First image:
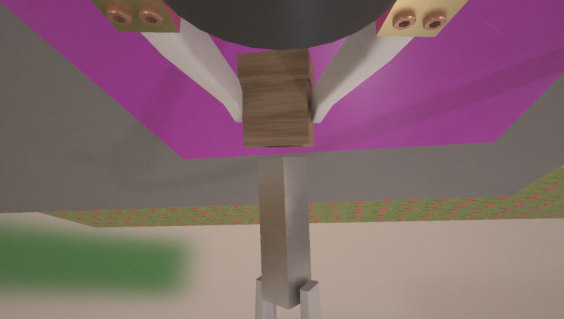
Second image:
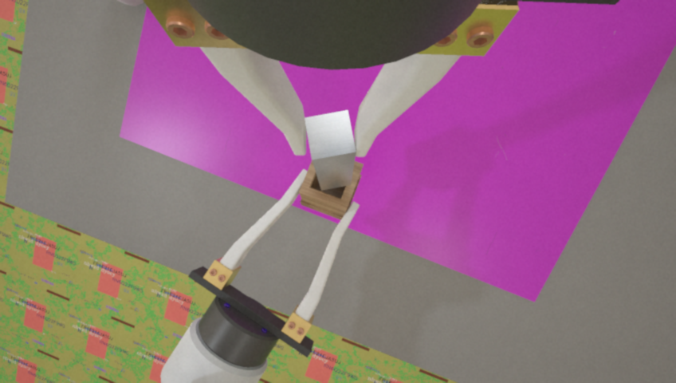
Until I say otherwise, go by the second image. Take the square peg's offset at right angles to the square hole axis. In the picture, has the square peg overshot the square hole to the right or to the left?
It has overshot to the right.
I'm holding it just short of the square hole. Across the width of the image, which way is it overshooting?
To the right.
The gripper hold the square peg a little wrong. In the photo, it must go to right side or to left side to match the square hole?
Left side
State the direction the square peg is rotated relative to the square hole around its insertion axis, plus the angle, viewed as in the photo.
counterclockwise, 31°
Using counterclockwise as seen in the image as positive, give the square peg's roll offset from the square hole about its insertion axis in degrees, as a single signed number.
31
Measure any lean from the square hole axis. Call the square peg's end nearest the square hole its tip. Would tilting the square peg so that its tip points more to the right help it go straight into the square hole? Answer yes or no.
no
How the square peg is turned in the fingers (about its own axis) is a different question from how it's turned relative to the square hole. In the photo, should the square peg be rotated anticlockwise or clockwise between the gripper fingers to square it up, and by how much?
It should be rotated 11° clockwise between the fingers.
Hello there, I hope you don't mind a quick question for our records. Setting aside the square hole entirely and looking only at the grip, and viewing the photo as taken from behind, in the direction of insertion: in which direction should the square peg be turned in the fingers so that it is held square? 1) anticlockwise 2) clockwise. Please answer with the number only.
2
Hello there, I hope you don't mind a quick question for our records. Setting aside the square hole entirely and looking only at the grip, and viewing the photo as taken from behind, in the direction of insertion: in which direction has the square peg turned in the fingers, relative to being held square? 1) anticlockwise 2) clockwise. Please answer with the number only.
1
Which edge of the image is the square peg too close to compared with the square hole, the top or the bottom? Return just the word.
top
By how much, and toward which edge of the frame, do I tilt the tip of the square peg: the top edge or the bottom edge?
2° toward the bottom edge
